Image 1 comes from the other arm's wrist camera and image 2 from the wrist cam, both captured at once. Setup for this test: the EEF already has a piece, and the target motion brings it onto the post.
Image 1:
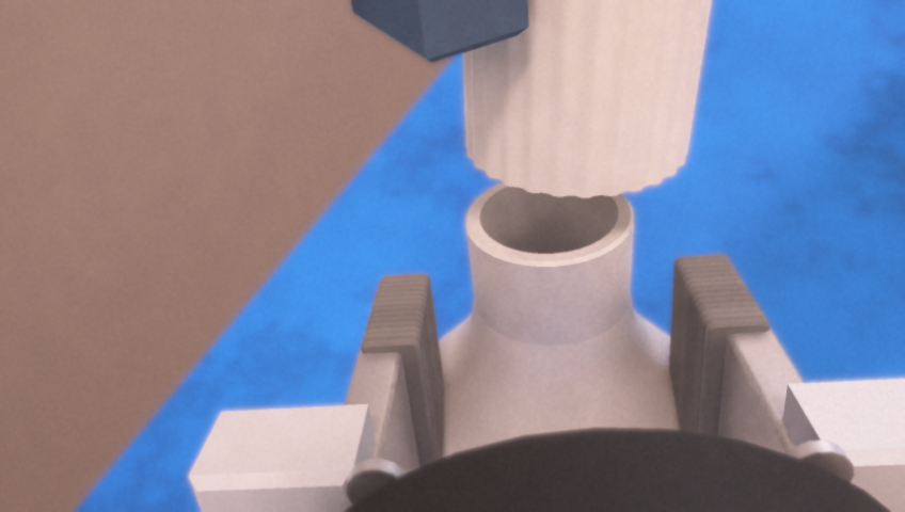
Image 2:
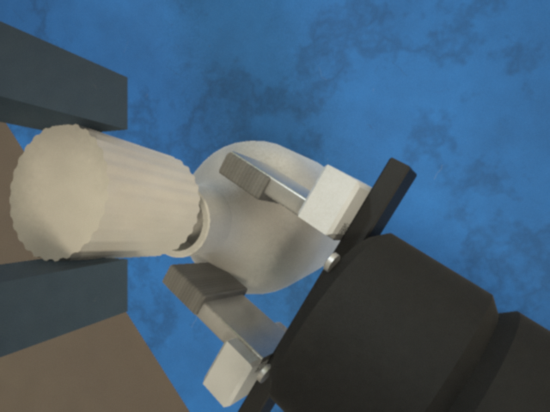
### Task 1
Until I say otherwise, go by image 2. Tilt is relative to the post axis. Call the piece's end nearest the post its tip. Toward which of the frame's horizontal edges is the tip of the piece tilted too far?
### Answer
Toward the bottom edge
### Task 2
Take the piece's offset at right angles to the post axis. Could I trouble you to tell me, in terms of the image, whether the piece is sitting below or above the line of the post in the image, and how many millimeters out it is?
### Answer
Above, 4.5 mm
